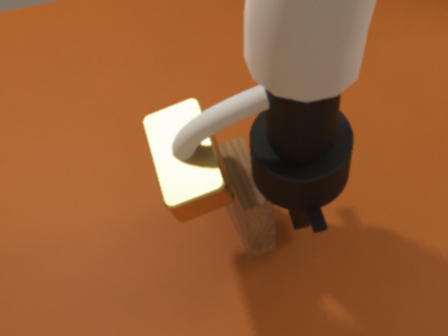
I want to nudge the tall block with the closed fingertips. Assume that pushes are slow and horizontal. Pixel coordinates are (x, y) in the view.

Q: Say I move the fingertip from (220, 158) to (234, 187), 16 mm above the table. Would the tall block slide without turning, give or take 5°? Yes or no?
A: Yes
